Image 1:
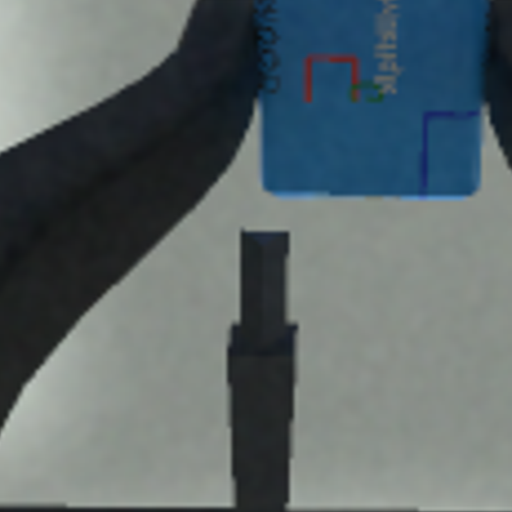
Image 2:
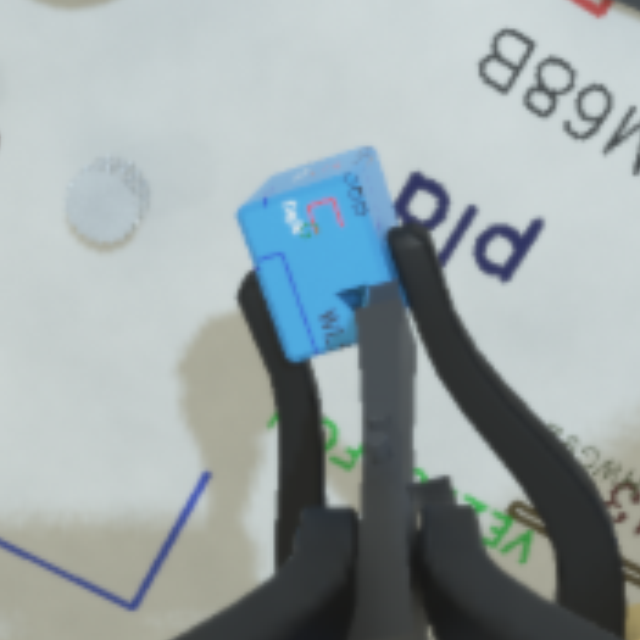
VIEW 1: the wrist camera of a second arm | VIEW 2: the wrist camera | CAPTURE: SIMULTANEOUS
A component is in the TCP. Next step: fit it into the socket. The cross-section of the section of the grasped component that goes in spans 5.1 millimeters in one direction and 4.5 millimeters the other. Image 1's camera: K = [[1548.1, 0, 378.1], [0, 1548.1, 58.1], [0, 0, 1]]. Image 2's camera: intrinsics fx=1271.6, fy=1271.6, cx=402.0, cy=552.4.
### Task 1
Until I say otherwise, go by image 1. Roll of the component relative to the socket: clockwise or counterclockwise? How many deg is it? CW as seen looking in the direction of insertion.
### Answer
Can't tell exactly from this view: probably between 10° clockwise and 18° counterclockwise. I'd look again from closer, or from another side.

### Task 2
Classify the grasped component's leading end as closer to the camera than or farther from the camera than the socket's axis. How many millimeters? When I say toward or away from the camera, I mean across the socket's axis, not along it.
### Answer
farther, 2 mm

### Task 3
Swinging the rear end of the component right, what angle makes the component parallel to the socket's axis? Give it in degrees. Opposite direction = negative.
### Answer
1

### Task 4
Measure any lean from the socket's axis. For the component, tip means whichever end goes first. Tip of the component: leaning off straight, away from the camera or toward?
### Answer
Away

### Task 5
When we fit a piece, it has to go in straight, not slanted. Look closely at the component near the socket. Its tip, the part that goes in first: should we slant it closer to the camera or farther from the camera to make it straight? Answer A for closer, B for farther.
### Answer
A
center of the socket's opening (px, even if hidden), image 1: (331, 160)
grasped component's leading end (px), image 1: (263, 235)
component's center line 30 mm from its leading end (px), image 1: (261, 493)
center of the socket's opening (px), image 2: (353, 298)
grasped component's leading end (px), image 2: (385, 290)
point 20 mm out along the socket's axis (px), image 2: (339, 331)
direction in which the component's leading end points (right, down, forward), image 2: [-0.02, -0.65, 0.76]
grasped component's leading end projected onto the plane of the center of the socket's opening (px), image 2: (391, 274)
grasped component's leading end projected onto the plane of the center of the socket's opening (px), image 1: (261, 148)
